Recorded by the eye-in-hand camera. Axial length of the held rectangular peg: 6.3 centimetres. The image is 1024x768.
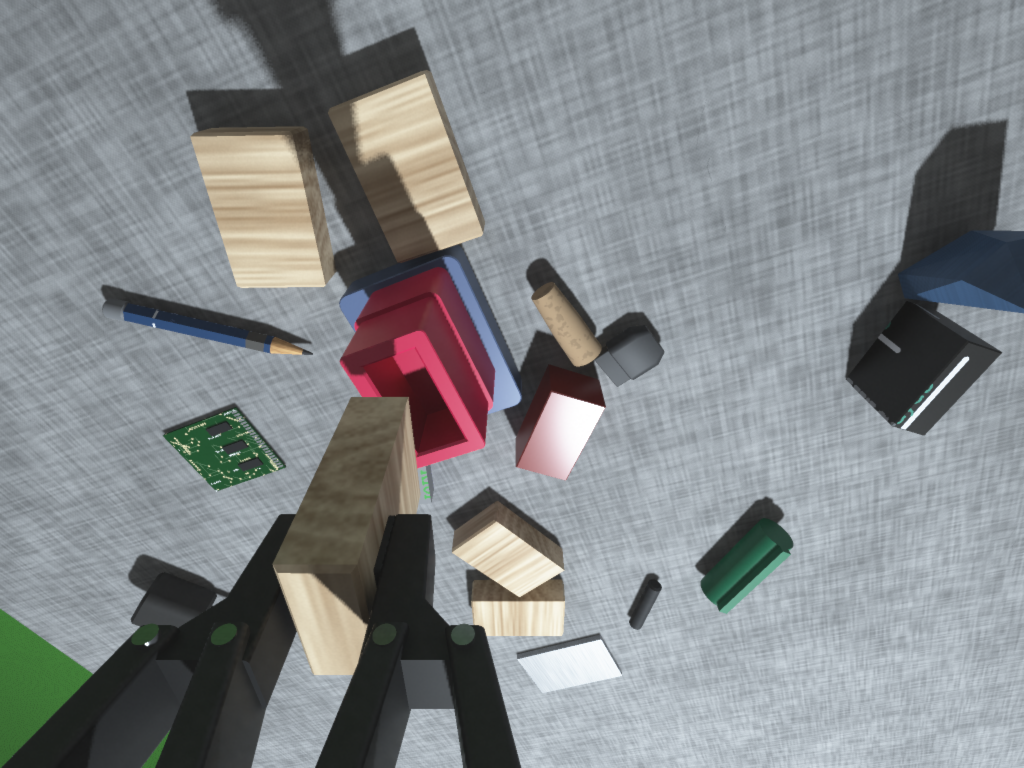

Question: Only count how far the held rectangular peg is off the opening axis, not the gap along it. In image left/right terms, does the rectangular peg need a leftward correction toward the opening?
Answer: No
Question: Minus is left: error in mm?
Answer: -4.9 mm
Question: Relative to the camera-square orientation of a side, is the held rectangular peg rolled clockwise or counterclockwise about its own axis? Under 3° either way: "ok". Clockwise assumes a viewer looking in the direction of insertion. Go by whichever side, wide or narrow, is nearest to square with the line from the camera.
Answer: counterclockwise
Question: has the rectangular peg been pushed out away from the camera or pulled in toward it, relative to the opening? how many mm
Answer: pulled in toward the camera, 4.7 mm
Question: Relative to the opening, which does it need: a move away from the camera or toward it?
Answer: away
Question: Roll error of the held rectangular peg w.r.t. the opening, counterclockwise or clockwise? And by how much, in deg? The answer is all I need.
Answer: 22° clockwise
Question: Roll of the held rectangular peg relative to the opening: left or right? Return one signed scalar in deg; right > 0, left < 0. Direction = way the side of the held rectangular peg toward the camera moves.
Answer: 22
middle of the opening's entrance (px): (415, 405)
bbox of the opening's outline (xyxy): [362, 349, 465, 455]
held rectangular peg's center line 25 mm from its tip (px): (370, 502)
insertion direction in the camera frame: [0.01, -0.54, 0.84]
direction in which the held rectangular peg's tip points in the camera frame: [0.00, -0.53, 0.84]
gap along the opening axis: 31.4 mm
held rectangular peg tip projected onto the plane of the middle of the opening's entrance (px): (406, 392)
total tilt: 0°
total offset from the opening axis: 6.8 mm
